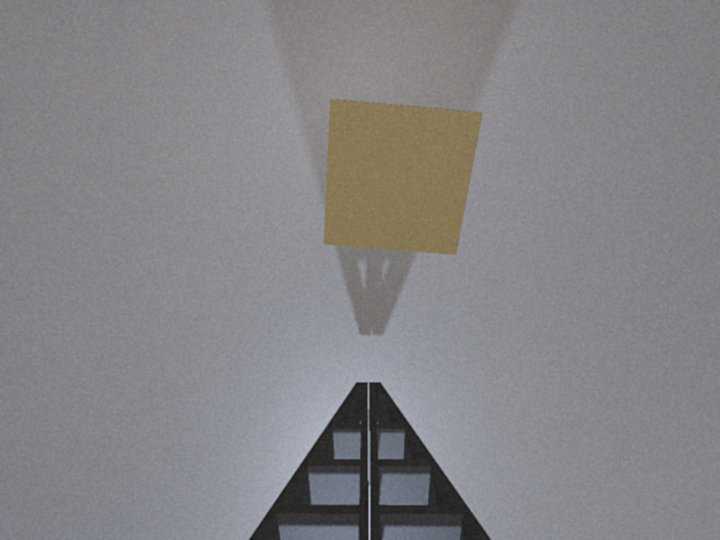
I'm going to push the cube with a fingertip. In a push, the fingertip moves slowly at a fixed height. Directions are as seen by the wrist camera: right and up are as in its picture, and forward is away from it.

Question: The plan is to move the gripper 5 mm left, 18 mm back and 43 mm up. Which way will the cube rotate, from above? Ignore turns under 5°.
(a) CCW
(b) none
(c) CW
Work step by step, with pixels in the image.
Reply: The push goes from (368, 399) to (346, 212).
In the image, it goes mostly up.
The center of mass is at (393, 171).
The push's line passes left of the center of mass.
Pushing up, left of the center of mass, turns it clockwise.
Answer: c
